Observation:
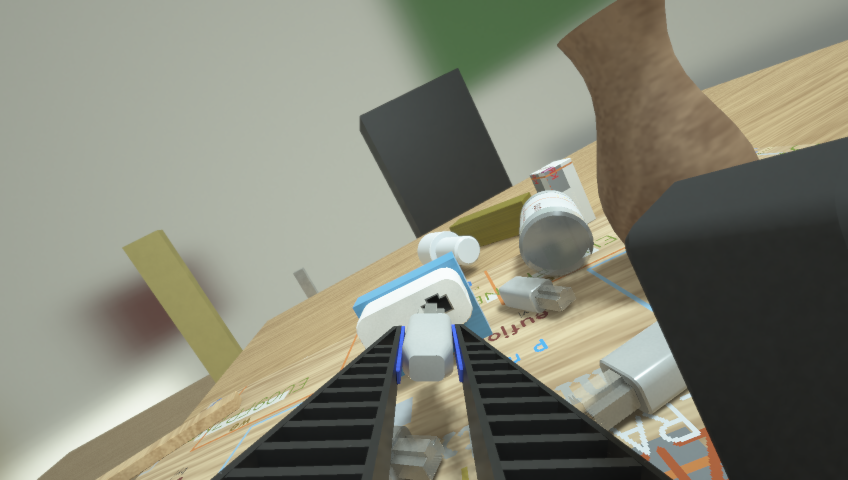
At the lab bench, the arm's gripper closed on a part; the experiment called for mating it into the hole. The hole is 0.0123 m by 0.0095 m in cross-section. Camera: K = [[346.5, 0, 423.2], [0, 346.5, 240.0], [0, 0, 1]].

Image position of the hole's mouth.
[437, 307]

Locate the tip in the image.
[431, 315]

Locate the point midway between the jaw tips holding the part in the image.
[428, 330]

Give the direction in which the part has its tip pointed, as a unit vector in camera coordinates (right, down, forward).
[0.05, -0.15, 0.99]

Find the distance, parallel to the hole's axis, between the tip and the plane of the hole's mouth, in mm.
8 mm

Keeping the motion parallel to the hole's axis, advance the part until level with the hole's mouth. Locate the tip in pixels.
[431, 308]

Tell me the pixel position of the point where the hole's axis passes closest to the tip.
[437, 314]

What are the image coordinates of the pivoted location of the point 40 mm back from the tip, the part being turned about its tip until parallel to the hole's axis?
[432, 363]

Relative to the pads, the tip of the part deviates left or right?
Right

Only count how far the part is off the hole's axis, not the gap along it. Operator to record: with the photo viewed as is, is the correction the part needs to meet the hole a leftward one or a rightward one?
Rightward

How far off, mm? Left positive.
3 mm

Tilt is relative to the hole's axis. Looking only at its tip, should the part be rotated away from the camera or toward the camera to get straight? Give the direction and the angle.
Toward the camera, 3°

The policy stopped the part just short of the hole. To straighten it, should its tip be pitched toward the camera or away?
Its tip should be pitched toward the camera.

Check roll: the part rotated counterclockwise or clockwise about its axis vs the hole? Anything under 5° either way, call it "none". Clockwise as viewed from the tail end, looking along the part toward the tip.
Clockwise

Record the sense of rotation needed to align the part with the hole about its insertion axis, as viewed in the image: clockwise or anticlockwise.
anticlockwise

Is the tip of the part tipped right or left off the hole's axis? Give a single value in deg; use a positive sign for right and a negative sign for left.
2

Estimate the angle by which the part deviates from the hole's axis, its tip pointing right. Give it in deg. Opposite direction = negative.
2
